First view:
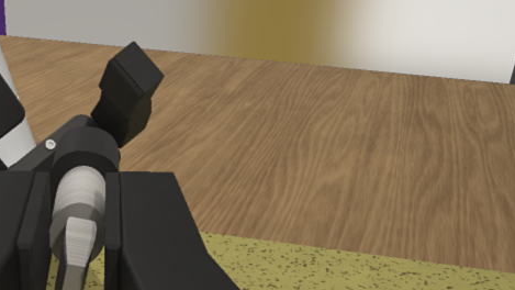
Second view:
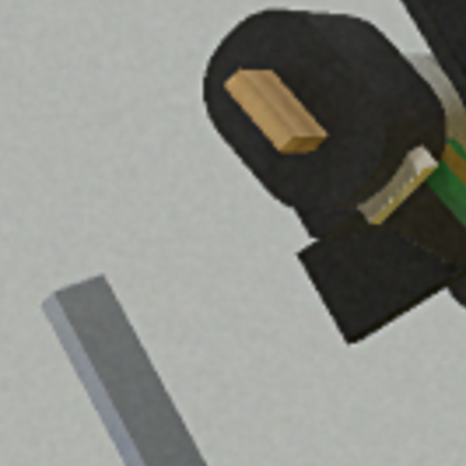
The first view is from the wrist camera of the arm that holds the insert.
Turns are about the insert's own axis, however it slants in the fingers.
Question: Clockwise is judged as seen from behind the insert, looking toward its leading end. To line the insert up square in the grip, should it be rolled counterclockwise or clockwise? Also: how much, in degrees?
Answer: Counterclockwise, 11.1°

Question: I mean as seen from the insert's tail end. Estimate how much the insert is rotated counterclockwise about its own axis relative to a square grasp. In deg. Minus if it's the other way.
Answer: -11.1
